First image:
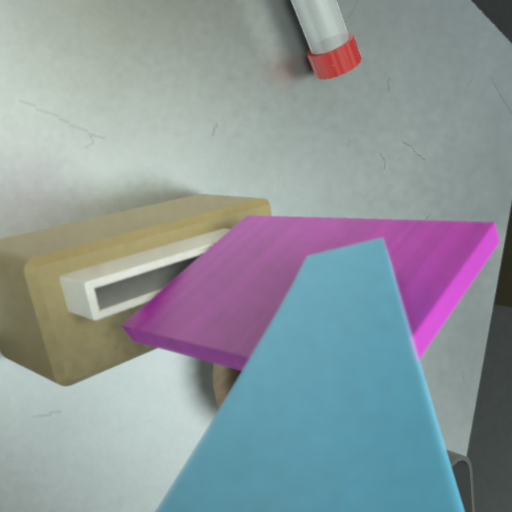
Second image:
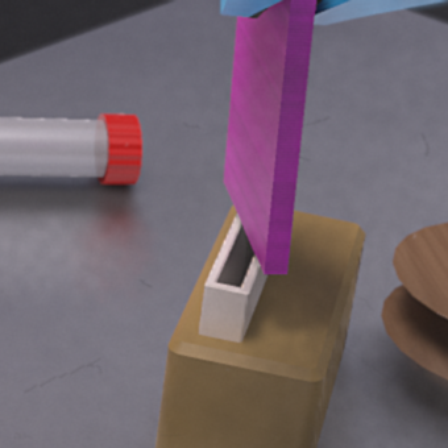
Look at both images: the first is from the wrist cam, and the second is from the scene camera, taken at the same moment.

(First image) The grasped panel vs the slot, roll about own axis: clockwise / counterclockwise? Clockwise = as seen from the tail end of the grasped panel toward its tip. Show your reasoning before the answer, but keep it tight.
Across its tip, its midline runs from (188, 265) to (198, 280)
Matched to the slot, that would run from (191, 264) to (195, 282)
So it's rolled about 21° counterclockwise
So: Counterclockwise

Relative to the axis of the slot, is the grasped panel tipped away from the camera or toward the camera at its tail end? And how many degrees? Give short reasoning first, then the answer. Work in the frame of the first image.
If it were straight, the grasped panel would be seen about 37° from end-on
It's seen about 36° from end-on
Its tail end leans 37 - 36 = 1° toward the camera, so its tip points away from the camera
So: 1 deg toward

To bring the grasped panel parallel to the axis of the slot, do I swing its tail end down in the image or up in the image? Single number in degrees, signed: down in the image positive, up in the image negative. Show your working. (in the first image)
Tip at (193, 273)
50 mm back along its center line: (343, 292)
If it were straight, that would be at (344, 304)
The difference has a component of 11.3 px up in the image
At about 4.91 px/mm, that's 11.3 / 4.91 = 2.3 mm
Its tail end leans asin(2.3 / 50) = 3° that way, so its tip points down in the image
So: +3

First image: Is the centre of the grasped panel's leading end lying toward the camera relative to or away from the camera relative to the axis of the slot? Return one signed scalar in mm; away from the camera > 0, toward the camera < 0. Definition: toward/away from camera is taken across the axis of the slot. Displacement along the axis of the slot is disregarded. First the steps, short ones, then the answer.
The first image: tip at (193, 273), slot at (182, 271)
The second image: tip at (253, 226), slot at (248, 237)
Let g be the gap along the axis, d the offset away from the first image's camera, and s the offset downward in the first image
s ≈ -0.1 mm
In the first image it looks 2.7 mm out along the axis: 0.59 g + 0.81 d = 2.7
In the second image it looks 2.7 mm out along the axis: 0.9 g + 0.37 d - 0.24 s = 2.7
Solving: g = 2.3 mm, d = 1.7 mm
So: +1.7
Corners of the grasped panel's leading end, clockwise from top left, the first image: (120, 325), (246, 215), (254, 230), (132, 340)
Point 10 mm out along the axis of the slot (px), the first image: (207, 276)
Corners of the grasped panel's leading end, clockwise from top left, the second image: (223, 181), (244, 182), (287, 274), (263, 274)
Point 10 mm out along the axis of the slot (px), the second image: (254, 196)
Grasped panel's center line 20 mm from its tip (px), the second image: (261, 141)
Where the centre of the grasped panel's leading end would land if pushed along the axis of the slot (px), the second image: (252, 235)
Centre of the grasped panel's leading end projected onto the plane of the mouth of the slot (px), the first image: (188, 272)
